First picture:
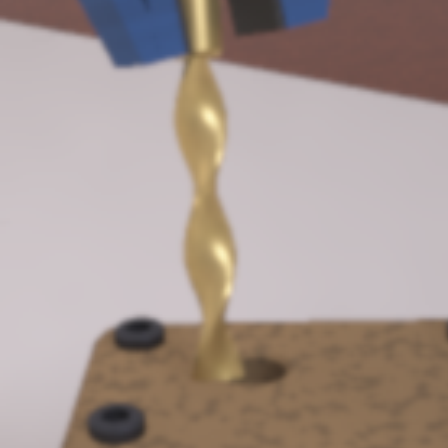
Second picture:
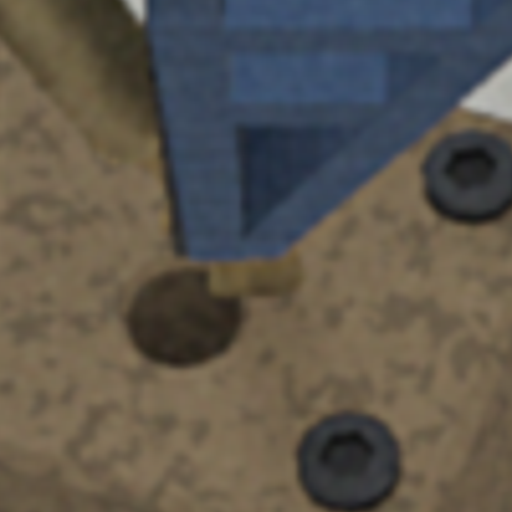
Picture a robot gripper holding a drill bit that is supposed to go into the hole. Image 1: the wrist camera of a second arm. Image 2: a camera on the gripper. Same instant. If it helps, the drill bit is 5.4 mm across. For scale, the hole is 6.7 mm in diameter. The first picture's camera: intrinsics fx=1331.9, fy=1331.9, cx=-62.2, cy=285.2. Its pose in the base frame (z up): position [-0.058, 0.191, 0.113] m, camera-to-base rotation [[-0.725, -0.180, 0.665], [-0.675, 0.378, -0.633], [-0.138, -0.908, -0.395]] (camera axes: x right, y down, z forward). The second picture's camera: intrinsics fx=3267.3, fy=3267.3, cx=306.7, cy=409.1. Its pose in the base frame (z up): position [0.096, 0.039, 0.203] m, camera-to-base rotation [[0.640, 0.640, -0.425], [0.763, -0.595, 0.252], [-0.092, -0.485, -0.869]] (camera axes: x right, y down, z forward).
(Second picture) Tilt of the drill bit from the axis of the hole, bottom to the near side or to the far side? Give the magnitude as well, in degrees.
Far side, 16°
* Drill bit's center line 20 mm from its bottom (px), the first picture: [204, 184]
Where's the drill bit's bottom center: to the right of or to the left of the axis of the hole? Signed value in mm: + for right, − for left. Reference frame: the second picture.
4.7
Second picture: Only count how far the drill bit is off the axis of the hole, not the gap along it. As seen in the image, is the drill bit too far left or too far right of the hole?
Too far right
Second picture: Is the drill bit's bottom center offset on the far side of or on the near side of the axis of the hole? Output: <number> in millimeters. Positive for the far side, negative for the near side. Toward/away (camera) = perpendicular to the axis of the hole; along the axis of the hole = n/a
0.9
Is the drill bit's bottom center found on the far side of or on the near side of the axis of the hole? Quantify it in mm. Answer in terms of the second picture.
Far side, 0.9 mm
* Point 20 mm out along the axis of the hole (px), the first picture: [245, 188]
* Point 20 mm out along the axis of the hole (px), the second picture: [134, 112]
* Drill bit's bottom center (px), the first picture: [218, 378]
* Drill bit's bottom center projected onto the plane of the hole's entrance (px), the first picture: [218, 382]
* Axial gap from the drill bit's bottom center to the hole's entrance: 0.5 mm
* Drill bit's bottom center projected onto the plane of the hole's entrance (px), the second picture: [260, 281]
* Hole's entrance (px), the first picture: [253, 367]
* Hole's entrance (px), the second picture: [182, 312]
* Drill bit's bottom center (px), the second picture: [259, 276]
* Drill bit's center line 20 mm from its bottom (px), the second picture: [188, 182]
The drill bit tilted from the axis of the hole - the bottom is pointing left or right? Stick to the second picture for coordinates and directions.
Right
